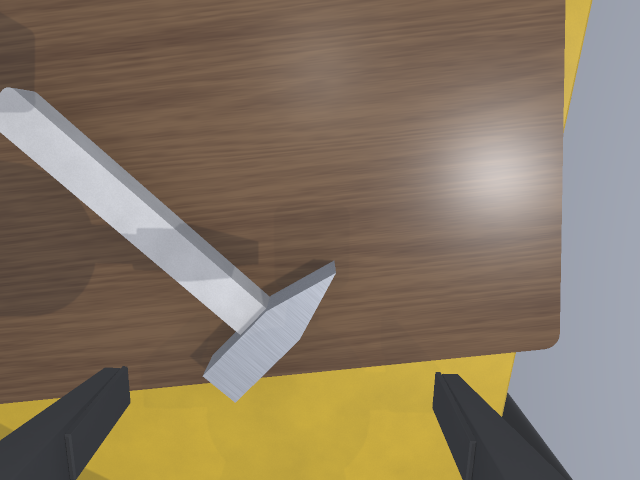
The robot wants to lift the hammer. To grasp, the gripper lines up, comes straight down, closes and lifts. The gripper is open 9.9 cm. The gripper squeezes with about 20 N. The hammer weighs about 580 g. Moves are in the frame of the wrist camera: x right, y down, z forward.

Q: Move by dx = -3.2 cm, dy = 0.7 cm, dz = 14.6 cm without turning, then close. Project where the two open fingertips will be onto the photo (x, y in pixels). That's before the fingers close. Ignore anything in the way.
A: [176, 321] and [327, 324]

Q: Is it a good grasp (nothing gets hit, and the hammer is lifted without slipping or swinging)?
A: Yes
